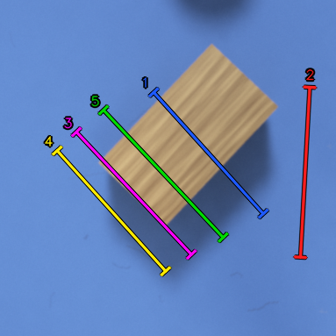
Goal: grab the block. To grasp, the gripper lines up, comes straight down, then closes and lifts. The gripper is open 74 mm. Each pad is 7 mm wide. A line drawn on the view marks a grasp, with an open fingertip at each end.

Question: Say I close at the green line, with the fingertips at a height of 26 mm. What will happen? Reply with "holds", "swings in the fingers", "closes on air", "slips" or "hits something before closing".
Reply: holds
